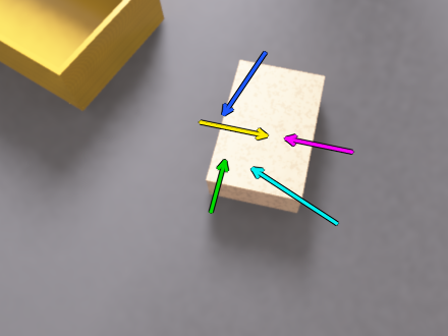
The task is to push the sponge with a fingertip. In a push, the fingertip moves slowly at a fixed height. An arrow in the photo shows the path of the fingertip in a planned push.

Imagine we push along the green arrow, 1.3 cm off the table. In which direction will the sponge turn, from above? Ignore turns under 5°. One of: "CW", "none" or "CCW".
CW
